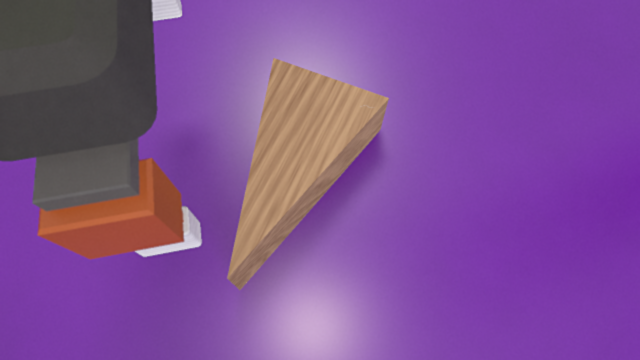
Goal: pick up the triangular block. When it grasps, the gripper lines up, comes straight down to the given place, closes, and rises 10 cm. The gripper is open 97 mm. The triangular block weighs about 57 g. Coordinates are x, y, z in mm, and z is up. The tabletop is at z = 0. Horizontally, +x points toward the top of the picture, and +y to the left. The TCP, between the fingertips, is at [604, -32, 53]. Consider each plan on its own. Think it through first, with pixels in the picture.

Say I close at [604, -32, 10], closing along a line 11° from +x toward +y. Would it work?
Open fingertips: [186, 80] and [201, 254]
Their height above the table: 10 mm
Way in: clear.
Between the pads: nothing. They close 10 mm to the side of it.
Answer: No.

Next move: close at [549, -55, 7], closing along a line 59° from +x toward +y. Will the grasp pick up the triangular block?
Open fingertips: [150, 220] and [327, 331]
Their height above the table: 7 mm
Way in: clear.
The fingers overlap it by 23 mm from their tips.
Width at the pads: 7 mm
Once gripped, the pads press on it about 15° from head-on.
Weight: about 57 g
Center of mass: [301, 150], 63 mm horizontally from the middle of where it's gripped
The pads can hold that.
Answer: Yes.
